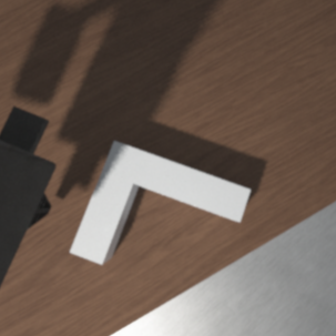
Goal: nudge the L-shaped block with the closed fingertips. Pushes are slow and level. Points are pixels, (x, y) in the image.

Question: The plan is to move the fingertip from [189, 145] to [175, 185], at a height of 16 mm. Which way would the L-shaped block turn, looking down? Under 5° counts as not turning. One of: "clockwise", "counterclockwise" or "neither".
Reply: clockwise

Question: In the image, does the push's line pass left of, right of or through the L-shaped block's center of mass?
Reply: Right of it

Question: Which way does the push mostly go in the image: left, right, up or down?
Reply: down
